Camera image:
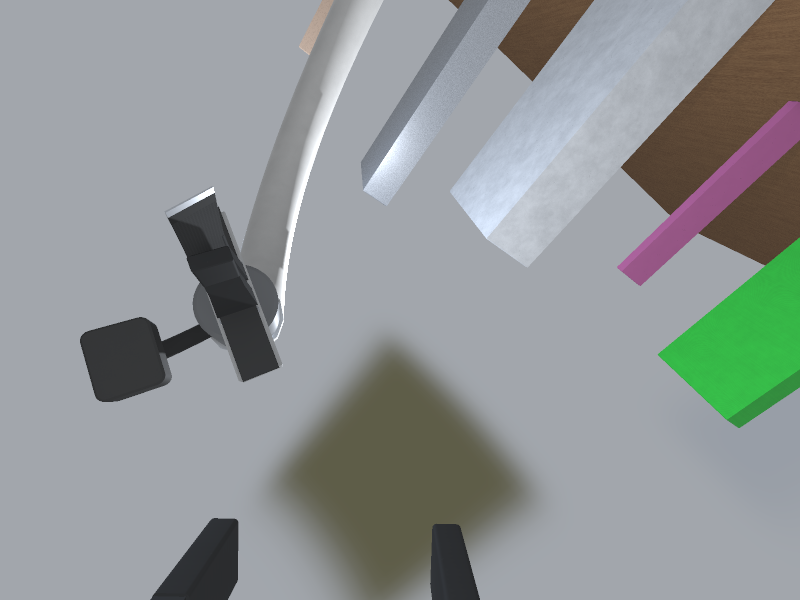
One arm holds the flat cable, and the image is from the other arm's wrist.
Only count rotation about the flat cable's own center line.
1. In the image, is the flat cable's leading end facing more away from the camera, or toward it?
Toward
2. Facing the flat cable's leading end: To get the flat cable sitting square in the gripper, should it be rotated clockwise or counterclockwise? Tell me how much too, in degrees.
Clockwise, 19°
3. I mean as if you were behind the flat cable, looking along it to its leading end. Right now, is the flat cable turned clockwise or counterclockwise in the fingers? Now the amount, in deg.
Clockwise, 19°
